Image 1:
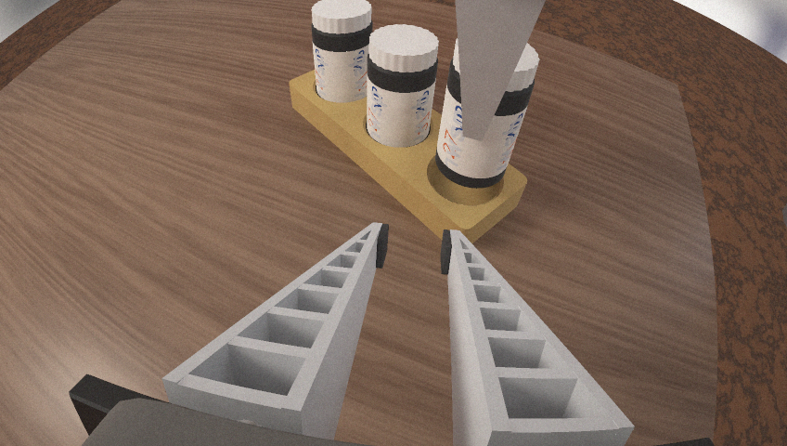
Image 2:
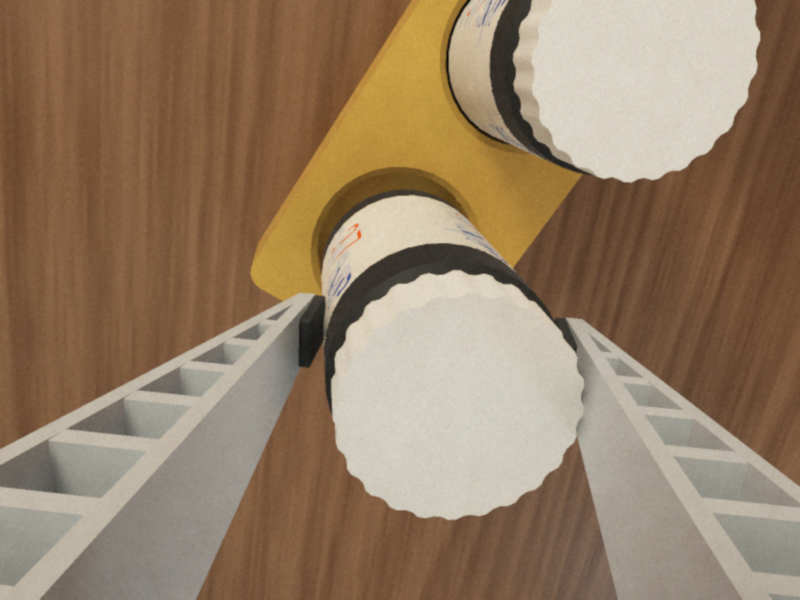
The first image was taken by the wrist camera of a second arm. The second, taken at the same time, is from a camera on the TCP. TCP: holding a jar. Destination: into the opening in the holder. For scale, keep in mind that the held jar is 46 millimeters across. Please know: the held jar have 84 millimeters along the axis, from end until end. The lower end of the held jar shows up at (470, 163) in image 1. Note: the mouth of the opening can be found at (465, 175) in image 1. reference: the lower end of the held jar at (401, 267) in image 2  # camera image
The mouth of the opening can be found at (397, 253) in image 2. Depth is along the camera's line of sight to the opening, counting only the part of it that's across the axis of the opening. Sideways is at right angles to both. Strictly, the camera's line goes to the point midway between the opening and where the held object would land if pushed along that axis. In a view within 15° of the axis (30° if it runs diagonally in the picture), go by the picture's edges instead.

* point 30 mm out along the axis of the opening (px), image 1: (474, 141)
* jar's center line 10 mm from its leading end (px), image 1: (473, 152)
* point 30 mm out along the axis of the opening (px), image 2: (410, 285)
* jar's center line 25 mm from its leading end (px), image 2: (413, 296)
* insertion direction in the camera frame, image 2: [-0.12, -0.34, 0.93]
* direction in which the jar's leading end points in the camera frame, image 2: [-0.12, -0.34, 0.93]
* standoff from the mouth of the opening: 11.3 mm
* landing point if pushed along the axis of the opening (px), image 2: (397, 256)
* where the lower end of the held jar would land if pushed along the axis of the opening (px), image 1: (467, 175)
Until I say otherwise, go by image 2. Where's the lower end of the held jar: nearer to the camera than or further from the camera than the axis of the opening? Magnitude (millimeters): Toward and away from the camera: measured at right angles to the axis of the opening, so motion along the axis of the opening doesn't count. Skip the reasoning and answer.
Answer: 0.9 mm further
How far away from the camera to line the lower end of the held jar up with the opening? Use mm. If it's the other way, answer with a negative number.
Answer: -0.9
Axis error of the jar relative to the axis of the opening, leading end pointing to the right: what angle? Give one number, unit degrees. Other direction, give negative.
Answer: 0
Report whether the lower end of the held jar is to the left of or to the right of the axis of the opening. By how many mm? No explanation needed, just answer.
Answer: 0.4 mm left
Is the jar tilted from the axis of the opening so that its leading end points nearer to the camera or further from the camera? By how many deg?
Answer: 0 degrees
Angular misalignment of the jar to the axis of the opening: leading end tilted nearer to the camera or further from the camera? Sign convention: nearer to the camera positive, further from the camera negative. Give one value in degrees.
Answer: 0
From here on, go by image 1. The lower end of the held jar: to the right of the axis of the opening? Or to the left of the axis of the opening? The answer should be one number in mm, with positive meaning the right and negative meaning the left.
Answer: 1.0
